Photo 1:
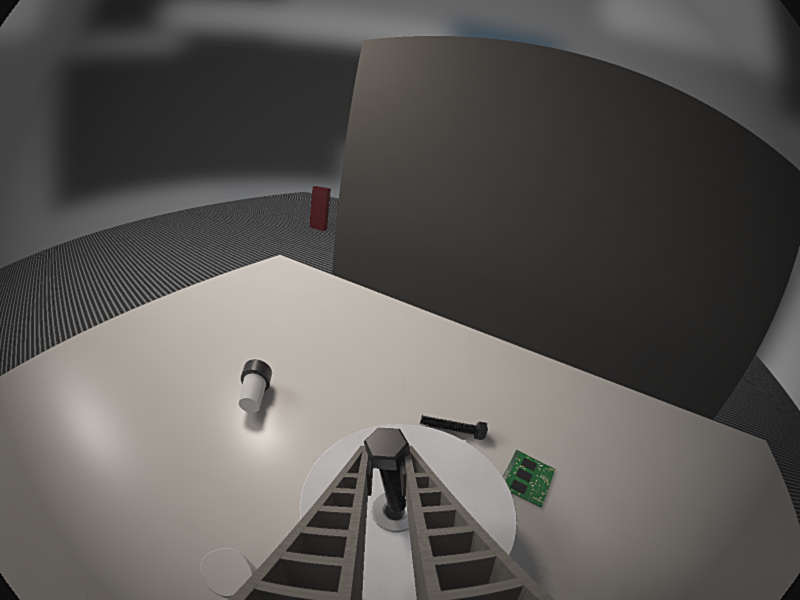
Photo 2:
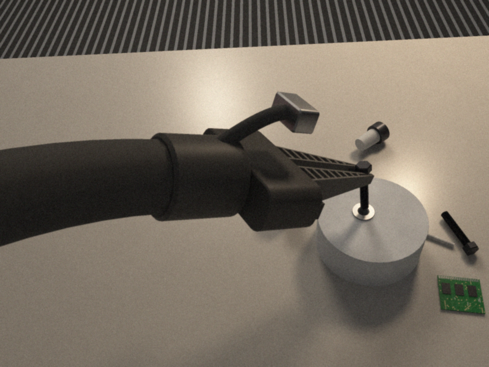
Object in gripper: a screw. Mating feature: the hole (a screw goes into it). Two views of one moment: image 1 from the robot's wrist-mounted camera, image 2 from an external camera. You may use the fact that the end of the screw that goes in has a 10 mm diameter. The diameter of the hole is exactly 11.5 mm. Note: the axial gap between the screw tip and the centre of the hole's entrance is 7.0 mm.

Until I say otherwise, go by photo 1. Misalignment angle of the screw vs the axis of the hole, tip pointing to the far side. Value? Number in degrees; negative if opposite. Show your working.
Tip at x=397, y=504
50 mm back along its center line: x=388, y=456
If it were straight, that would be at x=415, y=457
The difference has a component of 6.9 px to the near side
At about 1.95 px/mm, that's 6.9 / 1.95 = 3.5 mm
Its top leans asin(3.5 / 50) = 4° that way, so its tip points to the far side
Final answer: 4
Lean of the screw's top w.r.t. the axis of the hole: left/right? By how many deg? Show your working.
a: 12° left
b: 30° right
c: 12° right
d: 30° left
Tip at x=397, y=504
50 mm back along its center line: x=388, y=456
If it were straight, that would be at x=415, y=457
The difference has a component of 25.3 px left
At about 2.45 px/mm, that's 25.3 / 2.45 = 10.3 mm
Its top leans asin(10.3 / 50) = 12° that way, so its tip points right
Final answer: a
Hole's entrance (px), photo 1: x=395, y=510
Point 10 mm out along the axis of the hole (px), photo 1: x=398, y=503
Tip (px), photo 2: x=364, y=207
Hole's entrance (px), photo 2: x=363, y=211
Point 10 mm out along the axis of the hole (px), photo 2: x=364, y=205
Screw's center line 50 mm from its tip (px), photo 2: x=363, y=172
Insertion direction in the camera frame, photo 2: [0.06, 0.67, 0.74]
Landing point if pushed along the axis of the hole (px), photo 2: x=363, y=210
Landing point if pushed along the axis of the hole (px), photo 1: x=395, y=509
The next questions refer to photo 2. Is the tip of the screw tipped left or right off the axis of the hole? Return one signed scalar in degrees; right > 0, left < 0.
9
